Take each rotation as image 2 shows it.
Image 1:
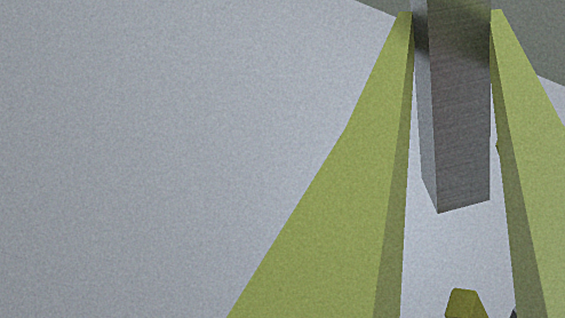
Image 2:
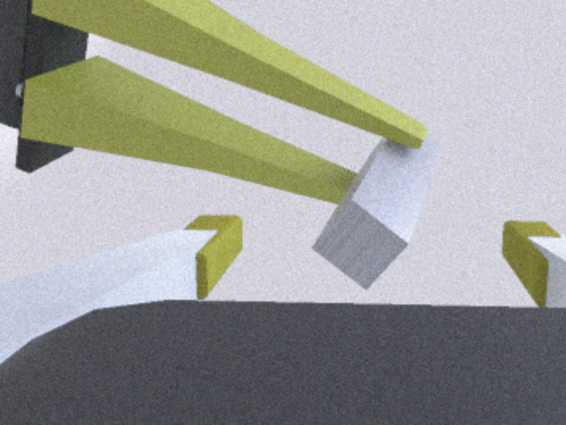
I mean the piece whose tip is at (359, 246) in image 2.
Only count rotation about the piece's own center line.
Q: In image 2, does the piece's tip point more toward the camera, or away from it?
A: toward
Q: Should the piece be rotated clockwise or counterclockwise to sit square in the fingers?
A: counterclockwise
